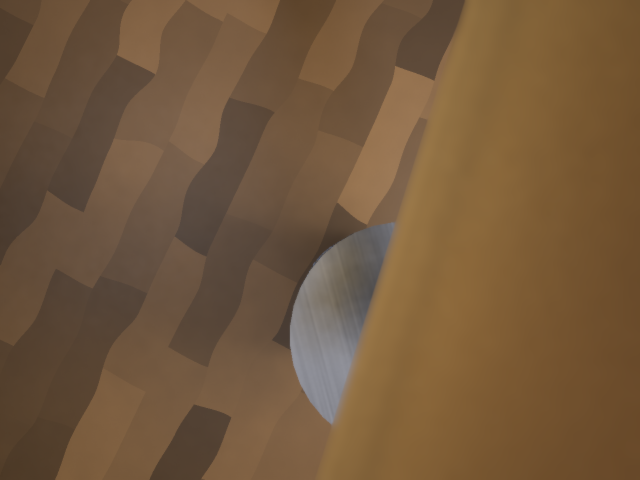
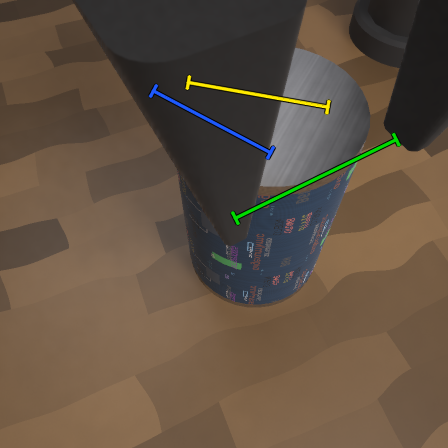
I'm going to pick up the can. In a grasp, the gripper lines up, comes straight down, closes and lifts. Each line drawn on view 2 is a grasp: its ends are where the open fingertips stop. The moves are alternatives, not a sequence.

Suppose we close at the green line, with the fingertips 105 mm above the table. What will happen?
It slips out as the fingers close.

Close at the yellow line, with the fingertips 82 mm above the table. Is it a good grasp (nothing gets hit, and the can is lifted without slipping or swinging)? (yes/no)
no
